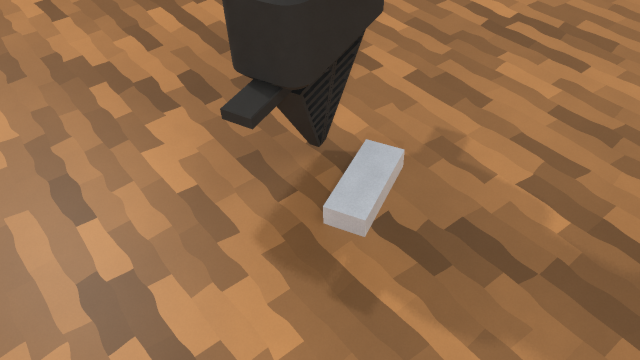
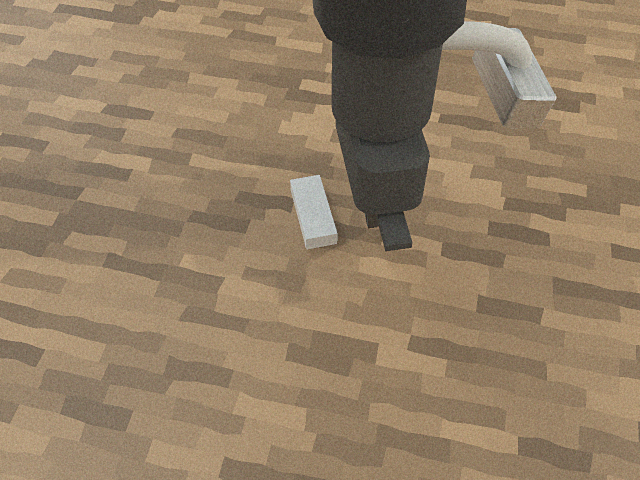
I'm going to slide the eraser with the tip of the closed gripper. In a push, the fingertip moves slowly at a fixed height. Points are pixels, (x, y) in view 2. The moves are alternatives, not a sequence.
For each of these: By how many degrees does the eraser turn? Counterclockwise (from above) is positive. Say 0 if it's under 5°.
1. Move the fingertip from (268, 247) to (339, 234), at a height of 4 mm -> 45
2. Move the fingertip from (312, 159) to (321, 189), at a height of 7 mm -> -9
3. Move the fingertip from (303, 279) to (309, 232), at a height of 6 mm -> 0
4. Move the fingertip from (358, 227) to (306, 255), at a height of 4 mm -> -37
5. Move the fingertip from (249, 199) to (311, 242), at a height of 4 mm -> 15
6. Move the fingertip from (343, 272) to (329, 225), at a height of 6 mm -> 7
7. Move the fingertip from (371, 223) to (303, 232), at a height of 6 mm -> -41
